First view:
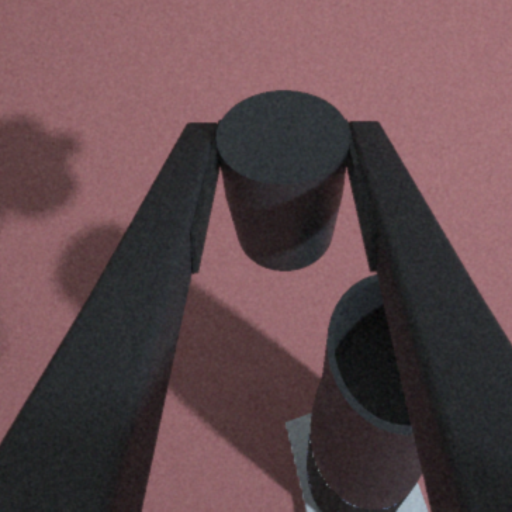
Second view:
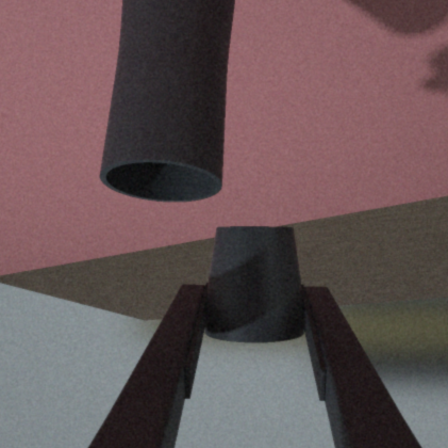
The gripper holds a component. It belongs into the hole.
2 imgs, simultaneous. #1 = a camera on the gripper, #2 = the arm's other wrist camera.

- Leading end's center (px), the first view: (285, 227)
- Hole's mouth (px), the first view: (398, 346)
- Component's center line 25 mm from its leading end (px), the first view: (283, 138)
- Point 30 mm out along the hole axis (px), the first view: (421, 280)
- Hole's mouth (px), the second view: (162, 183)
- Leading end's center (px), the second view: (254, 227)
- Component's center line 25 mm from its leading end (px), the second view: (254, 326)
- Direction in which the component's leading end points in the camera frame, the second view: [0.00, -0.99, 0.15]
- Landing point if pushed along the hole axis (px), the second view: (255, 212)
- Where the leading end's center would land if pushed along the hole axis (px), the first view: (285, 236)
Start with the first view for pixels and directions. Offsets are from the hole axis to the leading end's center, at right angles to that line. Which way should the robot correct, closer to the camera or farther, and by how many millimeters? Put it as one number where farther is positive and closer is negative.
-16.1 mm
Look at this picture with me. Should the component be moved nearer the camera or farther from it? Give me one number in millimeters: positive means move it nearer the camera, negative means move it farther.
+16.1 mm
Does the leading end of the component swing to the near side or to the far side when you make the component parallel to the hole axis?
Far side
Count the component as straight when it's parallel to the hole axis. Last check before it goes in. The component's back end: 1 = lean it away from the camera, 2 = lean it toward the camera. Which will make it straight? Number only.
2
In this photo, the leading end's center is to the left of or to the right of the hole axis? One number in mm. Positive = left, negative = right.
25.2
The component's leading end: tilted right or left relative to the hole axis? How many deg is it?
Right, 3.5°
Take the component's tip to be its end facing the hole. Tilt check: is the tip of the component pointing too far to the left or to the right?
right
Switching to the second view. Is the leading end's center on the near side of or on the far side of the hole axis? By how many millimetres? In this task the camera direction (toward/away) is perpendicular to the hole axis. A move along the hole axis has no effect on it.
Far side, 19.2 mm
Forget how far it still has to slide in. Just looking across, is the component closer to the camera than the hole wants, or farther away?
farther away
